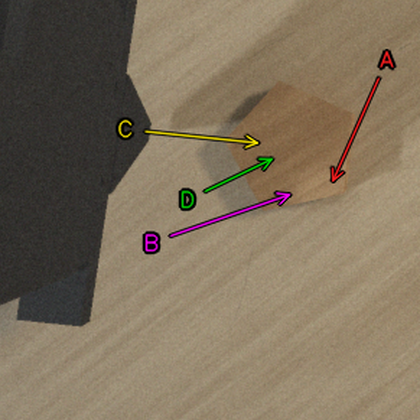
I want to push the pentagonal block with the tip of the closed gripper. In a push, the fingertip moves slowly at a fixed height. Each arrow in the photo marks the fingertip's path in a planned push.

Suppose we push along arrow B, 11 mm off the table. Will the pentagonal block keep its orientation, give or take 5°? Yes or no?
No

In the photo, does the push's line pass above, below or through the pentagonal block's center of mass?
Below it

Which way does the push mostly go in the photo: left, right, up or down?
right

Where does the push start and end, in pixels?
From [170, 235] to [289, 194]
